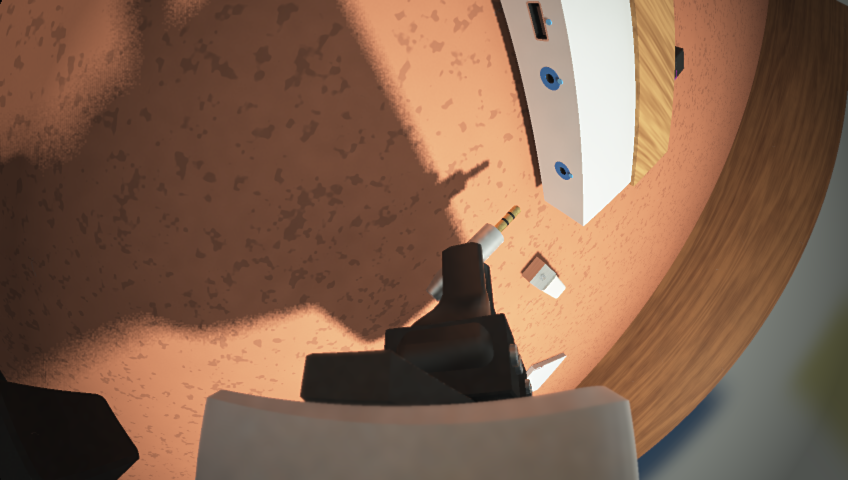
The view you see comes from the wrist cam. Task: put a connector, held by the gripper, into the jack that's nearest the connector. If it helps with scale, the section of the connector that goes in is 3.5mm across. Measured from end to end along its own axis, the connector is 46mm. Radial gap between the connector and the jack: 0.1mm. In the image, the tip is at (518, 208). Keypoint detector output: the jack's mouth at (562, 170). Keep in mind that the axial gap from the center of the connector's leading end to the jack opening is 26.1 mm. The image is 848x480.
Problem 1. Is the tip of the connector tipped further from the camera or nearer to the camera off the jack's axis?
further

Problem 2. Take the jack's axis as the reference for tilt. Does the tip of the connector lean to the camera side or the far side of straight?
It leans to the far side, by 5°.

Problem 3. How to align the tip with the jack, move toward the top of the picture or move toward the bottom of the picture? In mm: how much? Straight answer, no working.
up, 0.9 mm

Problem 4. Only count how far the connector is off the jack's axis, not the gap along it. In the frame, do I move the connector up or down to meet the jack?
up
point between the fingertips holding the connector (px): (466, 256)
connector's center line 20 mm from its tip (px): (483, 243)
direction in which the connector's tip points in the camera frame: [0.70, -0.68, 0.22]
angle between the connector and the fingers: 48°
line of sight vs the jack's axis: 57°
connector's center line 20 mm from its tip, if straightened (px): (477, 238)
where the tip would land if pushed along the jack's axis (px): (563, 173)
